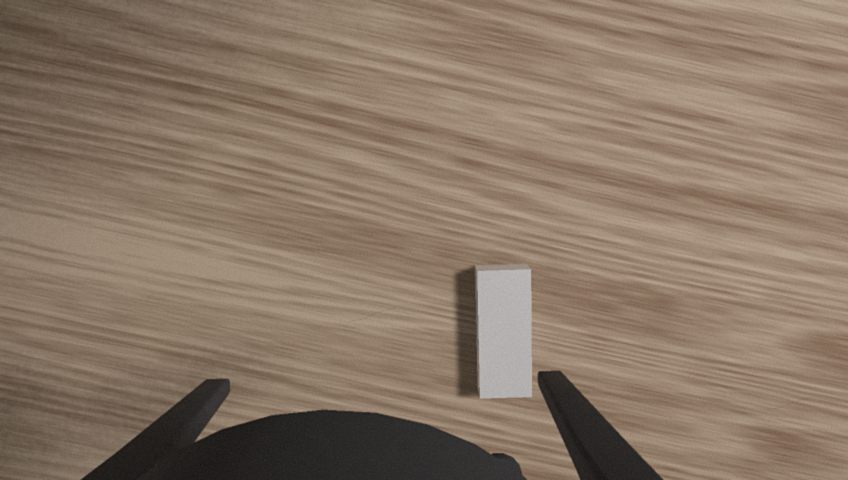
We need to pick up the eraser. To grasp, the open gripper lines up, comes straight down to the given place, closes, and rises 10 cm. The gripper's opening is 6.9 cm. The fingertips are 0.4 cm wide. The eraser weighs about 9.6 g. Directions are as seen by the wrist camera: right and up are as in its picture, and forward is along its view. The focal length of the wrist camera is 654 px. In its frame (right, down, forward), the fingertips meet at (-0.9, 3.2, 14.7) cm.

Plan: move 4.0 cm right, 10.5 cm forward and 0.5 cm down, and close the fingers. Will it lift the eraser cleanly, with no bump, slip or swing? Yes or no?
No

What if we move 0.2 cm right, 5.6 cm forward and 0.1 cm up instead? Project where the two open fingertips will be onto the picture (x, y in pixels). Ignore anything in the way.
(290, 341) and (513, 336)

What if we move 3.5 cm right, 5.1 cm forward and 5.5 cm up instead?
(396, 165) and (625, 159)
